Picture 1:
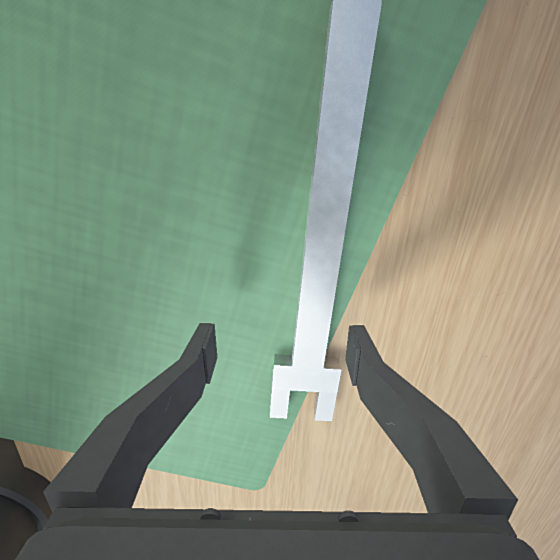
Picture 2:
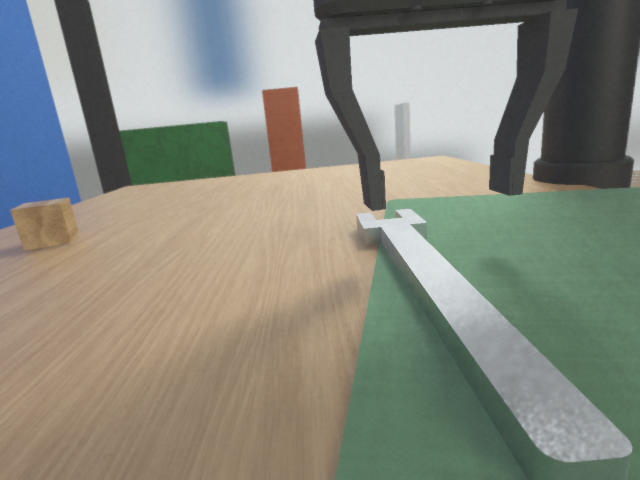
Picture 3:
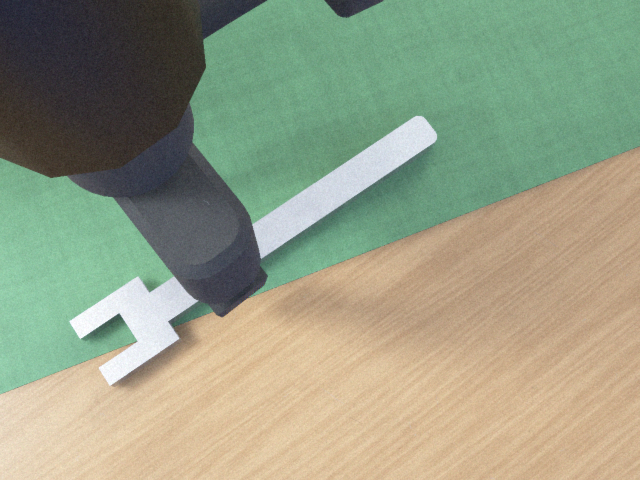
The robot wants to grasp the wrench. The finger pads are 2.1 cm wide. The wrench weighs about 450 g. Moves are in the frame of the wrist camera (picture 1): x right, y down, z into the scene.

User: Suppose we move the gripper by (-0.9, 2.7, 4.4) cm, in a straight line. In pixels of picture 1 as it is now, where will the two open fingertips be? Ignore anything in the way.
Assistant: (215, 369) and (319, 370)

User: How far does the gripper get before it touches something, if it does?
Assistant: About 4.1 cm

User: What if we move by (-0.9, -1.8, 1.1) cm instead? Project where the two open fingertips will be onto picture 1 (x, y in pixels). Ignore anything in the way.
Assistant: (203, 305) and (325, 306)

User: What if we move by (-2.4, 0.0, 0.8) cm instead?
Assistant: (175, 338) and (300, 339)

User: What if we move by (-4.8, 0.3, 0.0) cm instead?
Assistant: (124, 347) and (254, 348)

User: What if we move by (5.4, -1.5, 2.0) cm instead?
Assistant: (315, 309) and (432, 310)

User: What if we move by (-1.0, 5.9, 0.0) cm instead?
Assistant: (198, 454) and (328, 456)
